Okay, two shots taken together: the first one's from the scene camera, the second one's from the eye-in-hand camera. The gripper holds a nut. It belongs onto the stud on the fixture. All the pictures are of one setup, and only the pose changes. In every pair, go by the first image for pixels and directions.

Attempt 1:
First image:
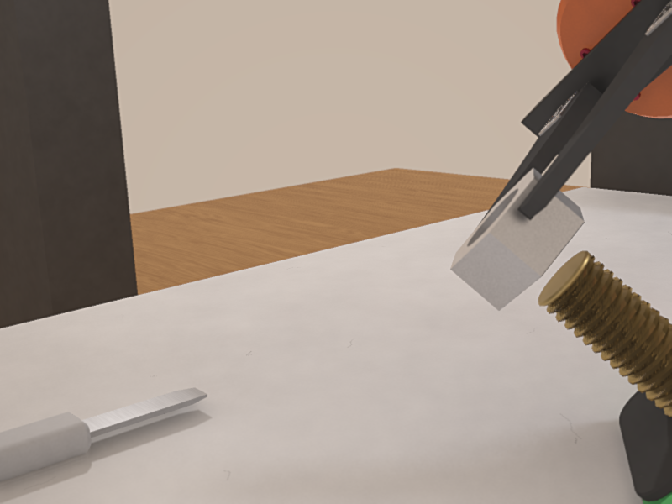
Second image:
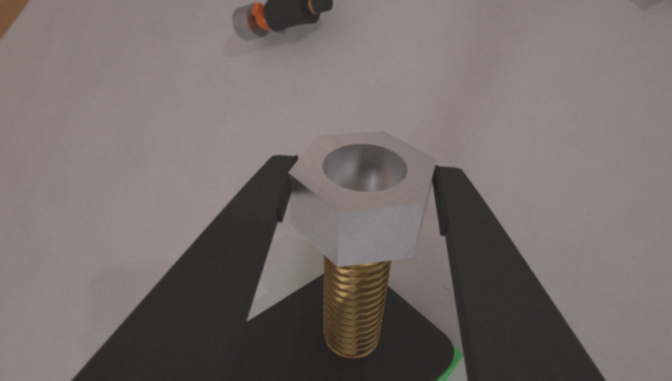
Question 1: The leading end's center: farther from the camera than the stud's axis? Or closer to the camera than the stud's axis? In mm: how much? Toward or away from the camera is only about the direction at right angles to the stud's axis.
0 mm

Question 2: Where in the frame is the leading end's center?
(540, 259)

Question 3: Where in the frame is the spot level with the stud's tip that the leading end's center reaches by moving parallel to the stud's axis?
(561, 276)

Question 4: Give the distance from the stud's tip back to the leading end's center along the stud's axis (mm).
9 mm

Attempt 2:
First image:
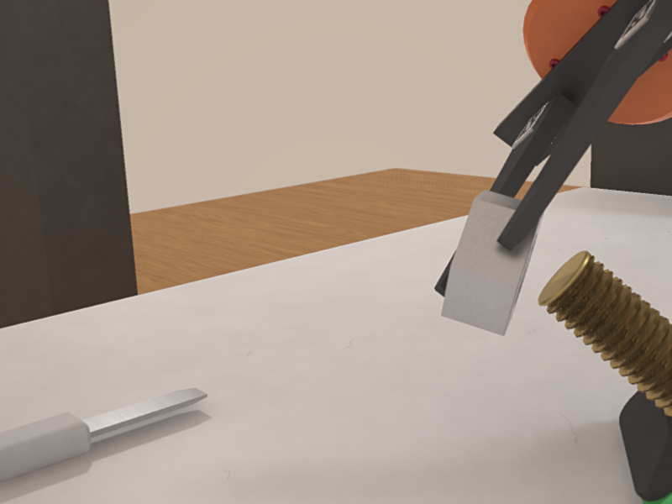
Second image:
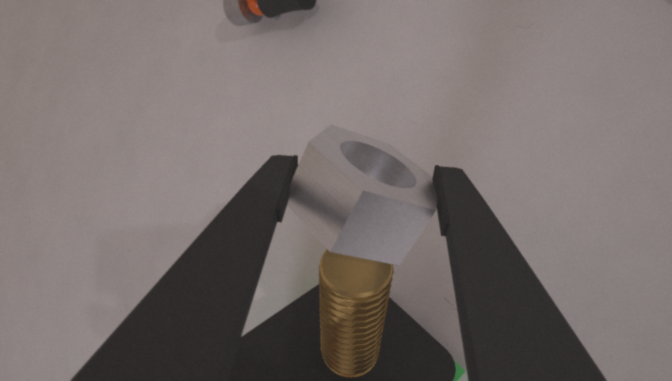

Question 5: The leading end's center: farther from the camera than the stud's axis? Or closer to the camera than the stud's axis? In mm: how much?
closer, 8 mm

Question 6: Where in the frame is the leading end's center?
(525, 270)

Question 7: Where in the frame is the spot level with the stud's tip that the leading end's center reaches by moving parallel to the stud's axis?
(552, 293)

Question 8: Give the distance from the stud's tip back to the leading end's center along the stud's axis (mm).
11 mm

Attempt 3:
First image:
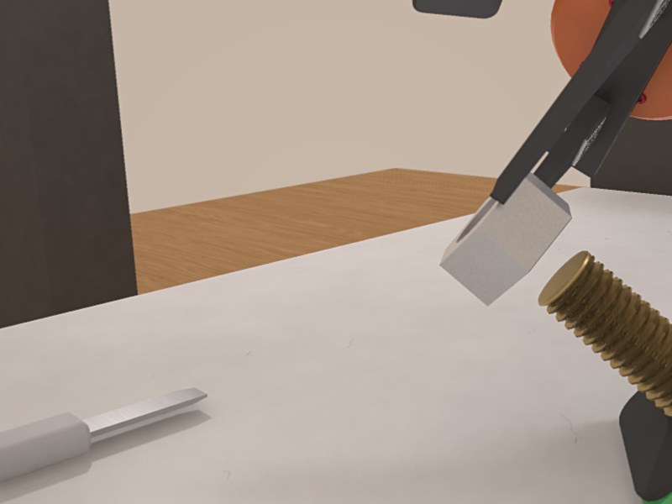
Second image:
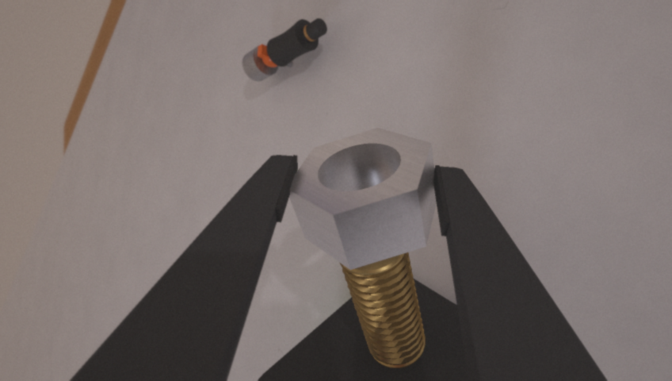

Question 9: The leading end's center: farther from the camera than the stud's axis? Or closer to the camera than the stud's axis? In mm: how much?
farther, 2 mm

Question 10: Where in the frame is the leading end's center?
(529, 254)

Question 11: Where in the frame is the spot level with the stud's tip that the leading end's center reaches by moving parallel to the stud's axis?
(557, 278)

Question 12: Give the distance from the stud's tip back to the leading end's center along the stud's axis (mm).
12 mm
